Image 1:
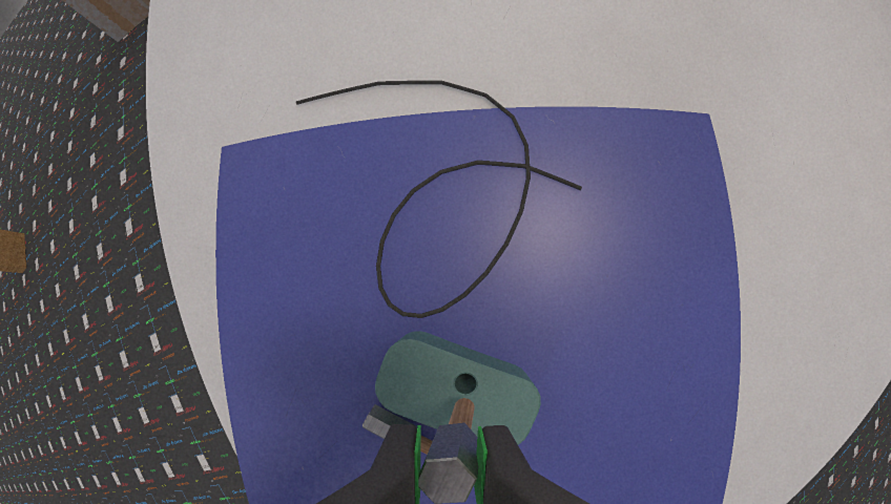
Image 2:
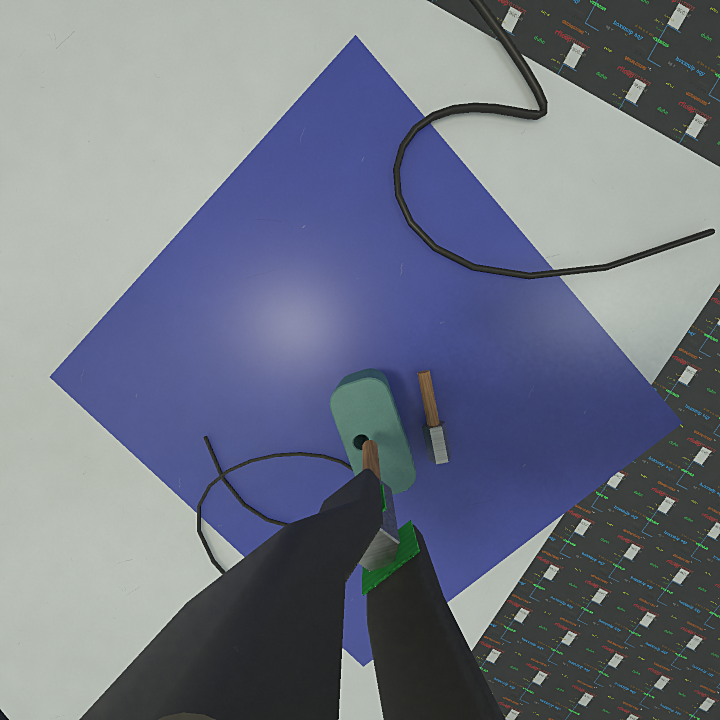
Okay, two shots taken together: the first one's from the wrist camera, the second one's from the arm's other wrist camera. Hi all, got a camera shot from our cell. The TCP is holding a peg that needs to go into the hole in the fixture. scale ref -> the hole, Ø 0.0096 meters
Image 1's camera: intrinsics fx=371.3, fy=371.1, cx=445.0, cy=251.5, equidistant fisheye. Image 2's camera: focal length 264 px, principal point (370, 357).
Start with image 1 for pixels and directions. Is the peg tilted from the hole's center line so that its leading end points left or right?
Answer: Right
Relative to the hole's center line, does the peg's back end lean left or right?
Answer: Left
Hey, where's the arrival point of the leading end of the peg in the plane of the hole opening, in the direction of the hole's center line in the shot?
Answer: (464, 398)
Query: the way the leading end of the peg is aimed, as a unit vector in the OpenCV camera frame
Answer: [0.12, 0.09, 0.99]
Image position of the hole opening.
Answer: (465, 384)
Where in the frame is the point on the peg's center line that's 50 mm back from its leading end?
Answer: (450, 461)
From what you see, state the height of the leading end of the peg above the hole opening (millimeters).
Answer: 13 mm
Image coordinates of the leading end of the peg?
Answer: (464, 407)
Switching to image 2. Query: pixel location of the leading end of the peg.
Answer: (369, 446)
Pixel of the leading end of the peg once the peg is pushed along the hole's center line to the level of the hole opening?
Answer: (370, 436)
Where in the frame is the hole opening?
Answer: (361, 442)
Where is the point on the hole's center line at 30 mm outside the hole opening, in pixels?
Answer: (357, 471)
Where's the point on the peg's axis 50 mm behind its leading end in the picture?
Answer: (373, 520)
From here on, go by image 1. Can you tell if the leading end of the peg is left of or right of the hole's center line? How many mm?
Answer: 0 mm
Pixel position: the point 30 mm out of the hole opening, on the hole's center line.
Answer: (465, 405)
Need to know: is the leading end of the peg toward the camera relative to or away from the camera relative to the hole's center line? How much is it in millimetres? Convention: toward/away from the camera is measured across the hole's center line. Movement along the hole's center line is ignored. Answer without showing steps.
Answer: Away, 7 mm
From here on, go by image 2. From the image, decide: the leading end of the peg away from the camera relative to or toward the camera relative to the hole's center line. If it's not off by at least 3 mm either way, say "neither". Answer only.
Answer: Toward
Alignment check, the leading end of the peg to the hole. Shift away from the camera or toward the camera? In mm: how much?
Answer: Away, 4 mm
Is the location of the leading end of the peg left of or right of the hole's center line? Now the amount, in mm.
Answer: Right, 5 mm
